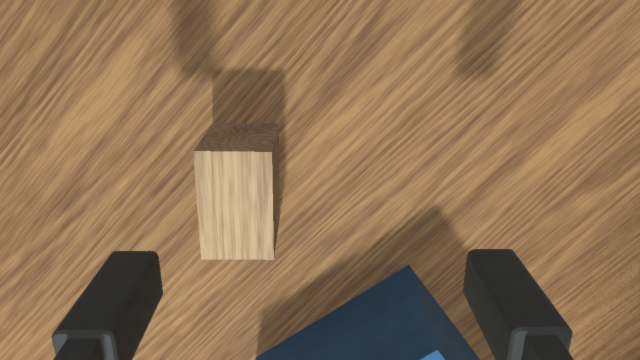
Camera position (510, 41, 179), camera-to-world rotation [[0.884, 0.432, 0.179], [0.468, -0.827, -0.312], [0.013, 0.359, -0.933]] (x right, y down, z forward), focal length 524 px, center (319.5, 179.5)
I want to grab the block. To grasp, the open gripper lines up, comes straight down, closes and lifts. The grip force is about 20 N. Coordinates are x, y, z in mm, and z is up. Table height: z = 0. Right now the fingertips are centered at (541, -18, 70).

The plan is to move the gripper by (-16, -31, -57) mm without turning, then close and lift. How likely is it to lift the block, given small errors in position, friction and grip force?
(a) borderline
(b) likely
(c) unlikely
a

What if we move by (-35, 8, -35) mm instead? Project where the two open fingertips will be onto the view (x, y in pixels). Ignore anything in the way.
(90, 140) and (345, 139)

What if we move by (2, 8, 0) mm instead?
(181, 251) and (489, 250)
